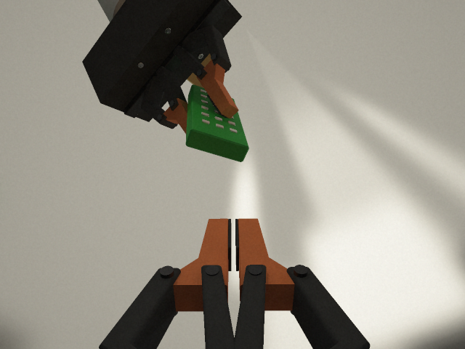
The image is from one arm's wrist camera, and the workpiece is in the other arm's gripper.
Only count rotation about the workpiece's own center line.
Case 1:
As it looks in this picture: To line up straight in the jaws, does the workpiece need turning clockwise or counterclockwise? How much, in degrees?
23° clockwise
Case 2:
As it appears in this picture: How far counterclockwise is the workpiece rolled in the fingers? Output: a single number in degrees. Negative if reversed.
+23
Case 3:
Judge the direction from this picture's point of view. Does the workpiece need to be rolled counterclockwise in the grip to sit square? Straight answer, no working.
no
